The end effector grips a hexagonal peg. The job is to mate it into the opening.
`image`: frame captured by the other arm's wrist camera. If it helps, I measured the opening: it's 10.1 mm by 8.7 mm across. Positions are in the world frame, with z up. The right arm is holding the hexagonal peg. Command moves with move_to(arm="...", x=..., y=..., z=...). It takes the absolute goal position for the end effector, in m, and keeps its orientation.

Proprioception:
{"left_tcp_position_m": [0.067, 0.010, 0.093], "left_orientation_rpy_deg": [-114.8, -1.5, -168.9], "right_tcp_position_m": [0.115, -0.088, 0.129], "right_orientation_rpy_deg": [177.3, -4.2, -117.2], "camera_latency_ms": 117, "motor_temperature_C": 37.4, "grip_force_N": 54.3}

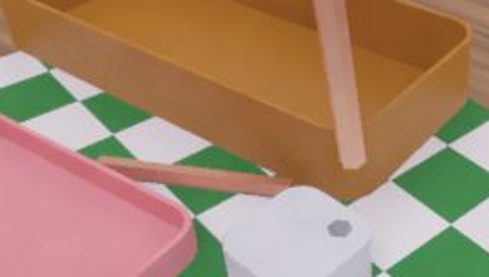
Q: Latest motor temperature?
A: 37.4 C
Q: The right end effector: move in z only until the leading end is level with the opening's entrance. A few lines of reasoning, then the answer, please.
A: Now at [0.115, -0.088, 0.129]
Move by [0.000, 0.000, -0.027]
x: 0.115 + 0.000 = 0.115
y: -0.088 + 0.000 = -0.088
z: 0.129 - 0.027 = 0.102
=> move_to(arm="right", x=0.115, y=-0.088, z=0.102)
